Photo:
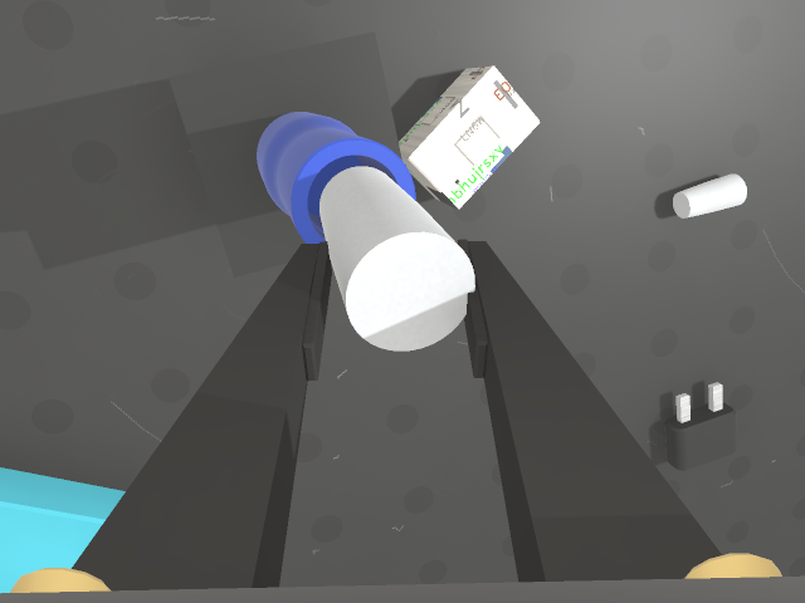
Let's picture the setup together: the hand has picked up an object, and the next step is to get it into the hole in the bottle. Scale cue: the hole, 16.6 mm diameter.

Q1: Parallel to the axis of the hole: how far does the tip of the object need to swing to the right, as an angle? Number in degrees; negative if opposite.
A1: 0
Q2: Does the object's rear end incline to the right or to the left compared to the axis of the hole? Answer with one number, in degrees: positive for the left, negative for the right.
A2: 0
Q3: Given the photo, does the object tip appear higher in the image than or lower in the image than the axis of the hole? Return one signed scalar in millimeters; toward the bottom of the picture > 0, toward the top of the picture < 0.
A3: 0.0
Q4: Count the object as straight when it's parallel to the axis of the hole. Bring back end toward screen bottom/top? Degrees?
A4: Toward screen top, 11°
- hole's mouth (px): [355, 203]
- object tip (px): [360, 206]
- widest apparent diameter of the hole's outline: 95 px
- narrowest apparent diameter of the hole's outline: 93 px
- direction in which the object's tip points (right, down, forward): [-0.26, -0.47, 0.84]
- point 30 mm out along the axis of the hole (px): [398, 240]
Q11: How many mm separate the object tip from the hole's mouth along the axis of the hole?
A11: Unclear from nearly end-on: probably 0 to 7 mm. A look from the side would help.
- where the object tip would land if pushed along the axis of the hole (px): [356, 203]
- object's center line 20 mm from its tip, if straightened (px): [387, 229]
